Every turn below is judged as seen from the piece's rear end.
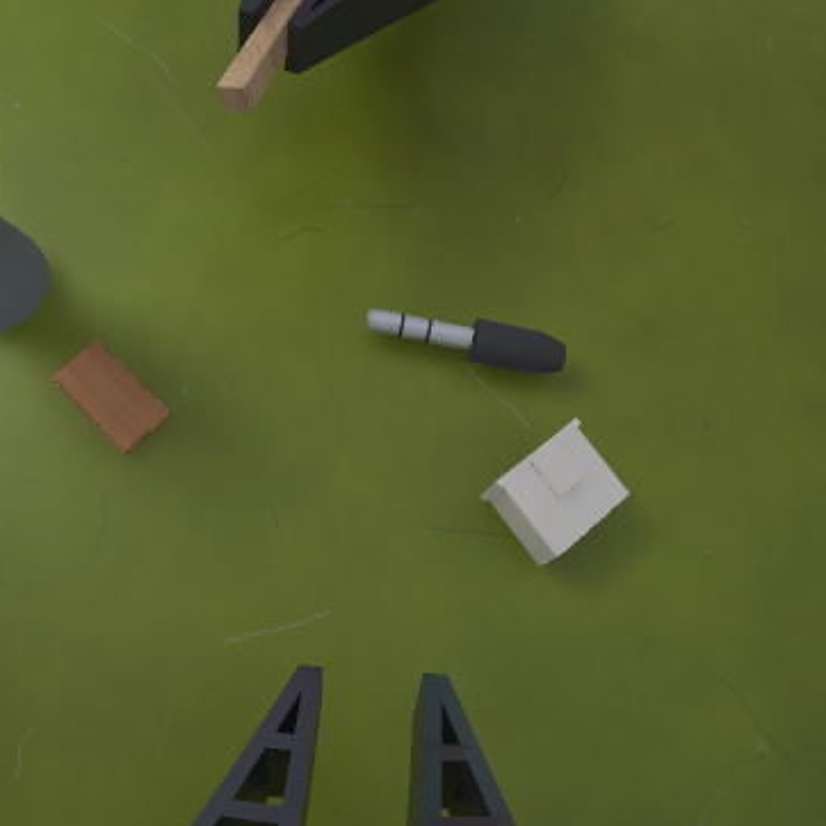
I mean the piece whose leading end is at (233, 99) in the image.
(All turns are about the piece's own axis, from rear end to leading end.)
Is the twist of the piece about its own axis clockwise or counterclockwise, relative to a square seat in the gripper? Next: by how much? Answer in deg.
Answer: Clockwise, 15.1°
